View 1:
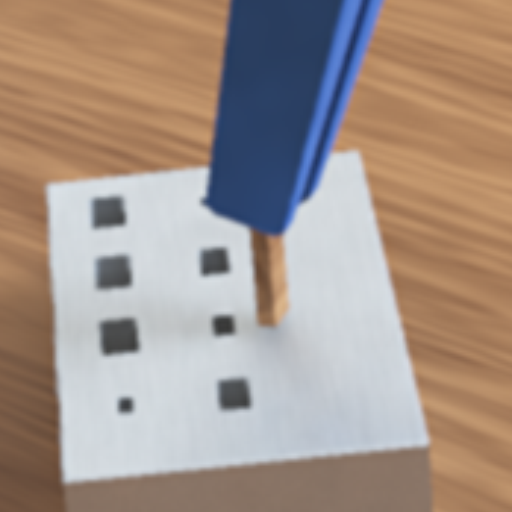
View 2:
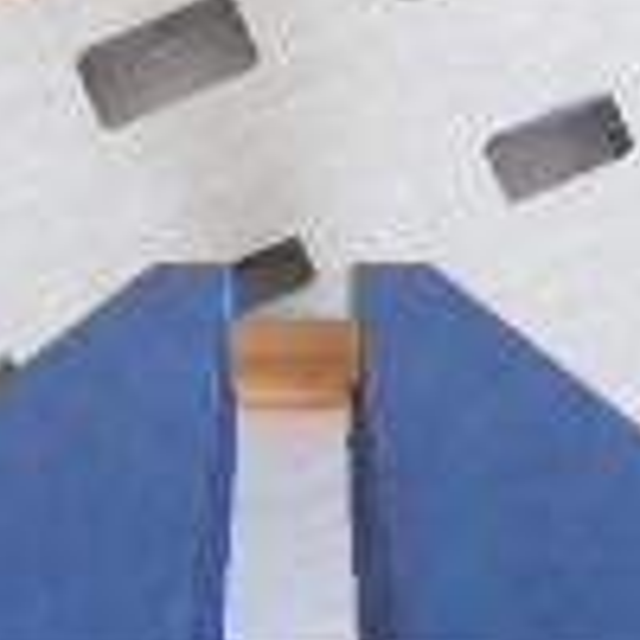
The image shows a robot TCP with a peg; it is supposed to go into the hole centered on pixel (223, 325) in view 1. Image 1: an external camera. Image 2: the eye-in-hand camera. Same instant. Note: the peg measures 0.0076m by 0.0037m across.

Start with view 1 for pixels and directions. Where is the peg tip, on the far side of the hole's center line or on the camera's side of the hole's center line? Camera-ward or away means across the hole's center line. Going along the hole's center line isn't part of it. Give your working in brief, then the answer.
Tip at [273, 317], hole at [223, 325]
Gap along the axis ≈ 1.3 mm
Pushed straight in, it lands at [274, 323]
Its miss has a component of 2.8 px towards the camera
Scale that way ≈ 2.65 px/mm
Offset = 2.8 / 2.65 = 1.1 mm
Answer: camera's side
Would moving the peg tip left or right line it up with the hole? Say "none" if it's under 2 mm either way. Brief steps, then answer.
Tip at [273, 317], hole at [223, 325]
Gap along the axis ≈ 1.3 mm
Pushed straight in, it lands at [274, 323]
Its miss has a component of 50.3 px right
Scale that way ≈ 5.68 px/mm
Offset = 50.3 / 5.68 = 8.9 mm
Answer: left
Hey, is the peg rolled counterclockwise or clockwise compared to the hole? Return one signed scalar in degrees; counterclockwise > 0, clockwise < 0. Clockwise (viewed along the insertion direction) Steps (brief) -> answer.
Across its tip, its midline runs from [263, 316] to [283, 318]
Matched to the hole, that would run from [263, 318] to [283, 316]
So it's rolled about 24° clockwise
Answer: -24
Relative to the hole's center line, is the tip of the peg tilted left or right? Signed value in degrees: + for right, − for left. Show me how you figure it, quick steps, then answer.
Tip at [273, 317]
10 mm back along its center line: [269, 266]
If it were straight, that would be at [269, 266]
The difference has a component of 0.0 px left
At about 5.74 px/mm, that's 0.0 / 5.74 = 0.0 mm
Its back end leans asin(0.0 / 10) = 0° that way
Answer: 0
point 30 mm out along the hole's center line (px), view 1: [209, 172]
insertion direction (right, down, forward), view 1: [0.12, 0.86, 0.50]
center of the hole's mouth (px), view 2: [262, 277]
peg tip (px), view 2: [292, 390]
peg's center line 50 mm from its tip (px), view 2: [292, 352]
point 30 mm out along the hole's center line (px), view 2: [257, 239]
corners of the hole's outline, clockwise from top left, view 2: [204, 275], [298, 233], [319, 280], [225, 323]
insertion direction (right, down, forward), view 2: [-0.04, 0.20, 0.98]
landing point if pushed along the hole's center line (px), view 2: [292, 390]
